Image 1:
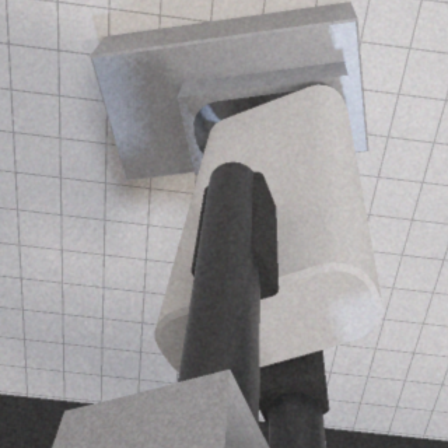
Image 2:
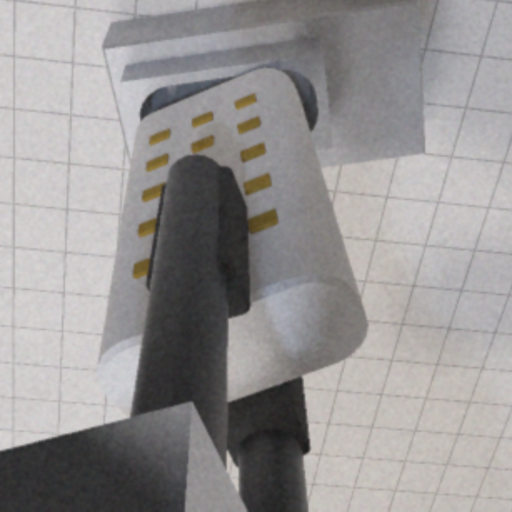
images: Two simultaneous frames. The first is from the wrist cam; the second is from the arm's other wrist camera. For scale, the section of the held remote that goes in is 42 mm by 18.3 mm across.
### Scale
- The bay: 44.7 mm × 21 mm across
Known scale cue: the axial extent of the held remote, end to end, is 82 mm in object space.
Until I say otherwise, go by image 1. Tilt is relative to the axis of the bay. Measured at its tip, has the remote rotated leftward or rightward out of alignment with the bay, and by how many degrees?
Rightward, 2°
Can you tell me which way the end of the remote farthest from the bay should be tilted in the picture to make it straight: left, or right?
Right
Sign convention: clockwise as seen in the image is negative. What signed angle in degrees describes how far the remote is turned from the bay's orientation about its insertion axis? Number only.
15
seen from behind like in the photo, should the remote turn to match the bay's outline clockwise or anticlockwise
clockwise
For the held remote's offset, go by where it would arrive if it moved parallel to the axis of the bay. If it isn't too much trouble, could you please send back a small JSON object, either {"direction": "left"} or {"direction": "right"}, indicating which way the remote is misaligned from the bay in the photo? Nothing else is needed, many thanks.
{"direction": "right"}
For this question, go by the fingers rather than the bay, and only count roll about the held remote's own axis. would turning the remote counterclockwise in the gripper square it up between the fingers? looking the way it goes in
no
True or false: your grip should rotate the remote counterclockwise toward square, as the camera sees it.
False
